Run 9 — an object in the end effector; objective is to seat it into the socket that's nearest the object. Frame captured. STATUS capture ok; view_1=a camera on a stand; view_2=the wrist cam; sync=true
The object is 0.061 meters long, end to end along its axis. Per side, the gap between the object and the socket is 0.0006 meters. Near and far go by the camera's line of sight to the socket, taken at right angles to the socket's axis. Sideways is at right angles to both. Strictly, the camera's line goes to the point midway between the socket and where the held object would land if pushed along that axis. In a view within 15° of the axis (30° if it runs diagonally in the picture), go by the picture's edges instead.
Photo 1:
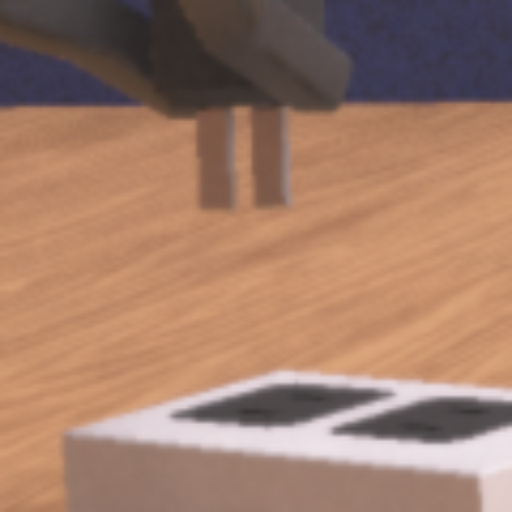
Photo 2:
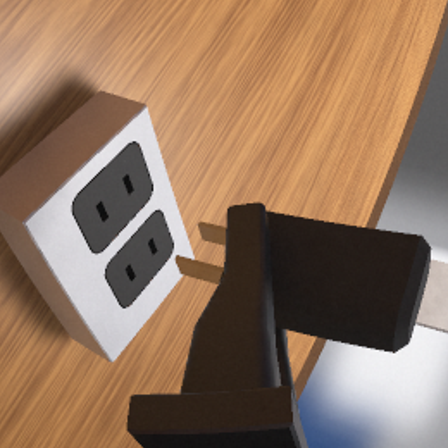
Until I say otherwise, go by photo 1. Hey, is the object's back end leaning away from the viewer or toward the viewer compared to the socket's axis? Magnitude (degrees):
7° away
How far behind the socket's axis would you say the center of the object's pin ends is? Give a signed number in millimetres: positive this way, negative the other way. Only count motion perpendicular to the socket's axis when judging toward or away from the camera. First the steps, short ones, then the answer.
Photo 1: tip at (245, 209), socket at (281, 404)
Photo 2: tip at (189, 247), socket at (115, 198)
Let g be the gap along the axis, d the offset away from photo 1's camera, and s the offset to the right in photo 1
s ≈ -3.8 mm
In photo 1 it looks 30.0 mm out along the axis: 0.98 g + 0.18 d = 30.0
In photo 2 it looks 4.6 mm across the axis (down is positive): -0.99 d - 0.14 s = 4.6
Solving: g = 31.4 mm, d = -4.1 mm
Answer: -4.1
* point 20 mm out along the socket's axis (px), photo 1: (274, 277)
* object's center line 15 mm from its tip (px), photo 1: (241, 110)
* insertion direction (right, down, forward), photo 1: [0.06, 0.98, 0.18]
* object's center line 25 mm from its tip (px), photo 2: (275, 268)
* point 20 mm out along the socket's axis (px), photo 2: (167, 220)
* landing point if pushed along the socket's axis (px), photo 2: (103, 209)
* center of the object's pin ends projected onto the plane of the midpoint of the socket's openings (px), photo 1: (257, 411)
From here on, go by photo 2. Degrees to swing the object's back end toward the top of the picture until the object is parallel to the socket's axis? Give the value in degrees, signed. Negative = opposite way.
-7
